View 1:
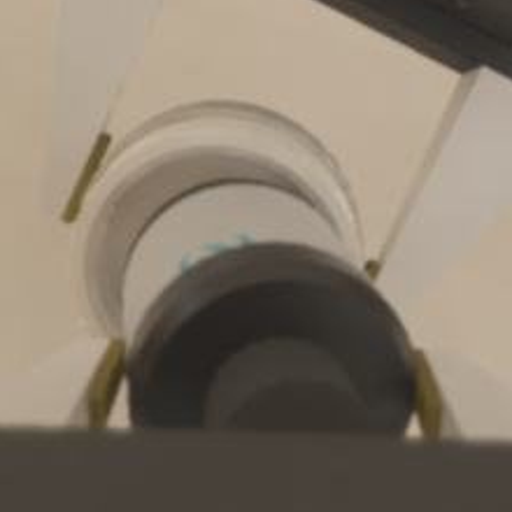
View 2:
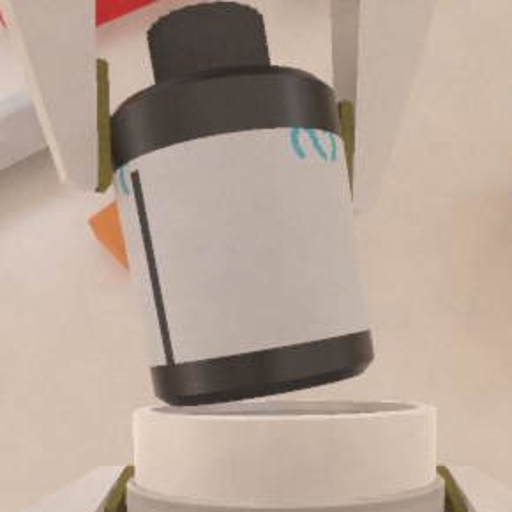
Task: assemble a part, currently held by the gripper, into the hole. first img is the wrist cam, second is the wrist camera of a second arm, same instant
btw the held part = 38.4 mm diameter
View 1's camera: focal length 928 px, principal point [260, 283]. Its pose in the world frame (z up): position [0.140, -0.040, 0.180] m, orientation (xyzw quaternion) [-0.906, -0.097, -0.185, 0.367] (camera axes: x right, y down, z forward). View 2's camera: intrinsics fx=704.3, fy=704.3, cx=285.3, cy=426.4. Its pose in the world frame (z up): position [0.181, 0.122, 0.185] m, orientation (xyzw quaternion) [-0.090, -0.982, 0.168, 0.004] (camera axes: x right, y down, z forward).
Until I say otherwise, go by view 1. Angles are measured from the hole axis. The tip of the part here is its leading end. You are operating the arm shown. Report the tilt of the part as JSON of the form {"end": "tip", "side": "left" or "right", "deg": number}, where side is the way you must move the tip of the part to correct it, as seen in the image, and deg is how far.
{"end": "tip", "side": "right", "deg": 10}
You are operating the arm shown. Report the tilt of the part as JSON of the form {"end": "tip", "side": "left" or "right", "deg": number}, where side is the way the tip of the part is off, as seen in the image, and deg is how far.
{"end": "tip", "side": "left", "deg": 10}
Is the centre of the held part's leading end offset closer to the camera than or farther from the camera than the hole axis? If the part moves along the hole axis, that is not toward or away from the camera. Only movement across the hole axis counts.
Closer
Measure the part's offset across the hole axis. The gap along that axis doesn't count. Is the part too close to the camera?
Yes.
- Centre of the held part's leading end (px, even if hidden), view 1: [233, 282]
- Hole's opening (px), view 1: [214, 275]
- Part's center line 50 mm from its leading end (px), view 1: [282, 417]
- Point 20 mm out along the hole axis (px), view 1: [206, 317]
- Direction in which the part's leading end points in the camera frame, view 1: [-0.15, -0.34, 0.93]
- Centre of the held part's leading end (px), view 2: [266, 386]
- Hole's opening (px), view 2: [284, 406]
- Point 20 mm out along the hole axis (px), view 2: [283, 292]
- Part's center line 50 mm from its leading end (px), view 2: [215, 86]
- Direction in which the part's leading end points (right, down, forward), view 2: [0.17, 0.98, 0.14]
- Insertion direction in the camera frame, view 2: [0.01, 1.00, 0.08]
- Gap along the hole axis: 3.6 mm
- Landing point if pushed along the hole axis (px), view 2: [267, 407]
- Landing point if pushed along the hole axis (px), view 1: [234, 275]
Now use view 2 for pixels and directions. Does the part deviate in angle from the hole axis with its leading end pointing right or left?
Right
